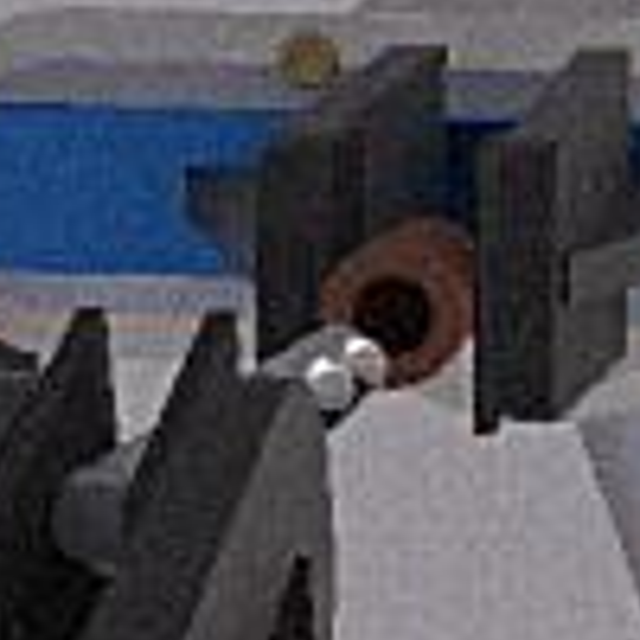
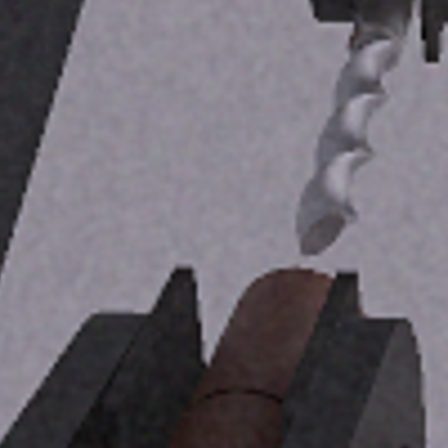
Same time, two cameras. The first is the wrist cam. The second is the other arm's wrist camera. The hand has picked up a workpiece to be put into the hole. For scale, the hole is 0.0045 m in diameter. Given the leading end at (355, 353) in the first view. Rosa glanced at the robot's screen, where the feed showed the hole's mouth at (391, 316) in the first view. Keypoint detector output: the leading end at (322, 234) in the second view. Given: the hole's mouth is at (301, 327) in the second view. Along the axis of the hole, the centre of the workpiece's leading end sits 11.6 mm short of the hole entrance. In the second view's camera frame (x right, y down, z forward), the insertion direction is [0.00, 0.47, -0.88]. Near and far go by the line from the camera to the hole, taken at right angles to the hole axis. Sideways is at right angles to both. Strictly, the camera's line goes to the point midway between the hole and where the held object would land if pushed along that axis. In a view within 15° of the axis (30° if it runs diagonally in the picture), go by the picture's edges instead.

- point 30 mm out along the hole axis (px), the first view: (330, 370)
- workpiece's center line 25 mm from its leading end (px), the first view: (264, 412)
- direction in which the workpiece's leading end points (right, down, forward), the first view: [0.00, -0.13, 0.99]
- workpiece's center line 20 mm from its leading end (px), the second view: (356, 114)
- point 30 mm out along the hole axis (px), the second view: (381, 139)
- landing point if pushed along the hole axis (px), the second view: (287, 313)
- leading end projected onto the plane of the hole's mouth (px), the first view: (377, 333)

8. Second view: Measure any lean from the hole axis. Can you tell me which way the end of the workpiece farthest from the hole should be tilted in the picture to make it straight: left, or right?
Right

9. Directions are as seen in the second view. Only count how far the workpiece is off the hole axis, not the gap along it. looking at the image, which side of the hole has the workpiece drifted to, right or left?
left

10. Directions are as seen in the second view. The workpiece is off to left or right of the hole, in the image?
Left

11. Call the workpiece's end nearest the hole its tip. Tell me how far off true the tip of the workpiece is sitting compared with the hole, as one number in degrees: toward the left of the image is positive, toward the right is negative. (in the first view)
-3°
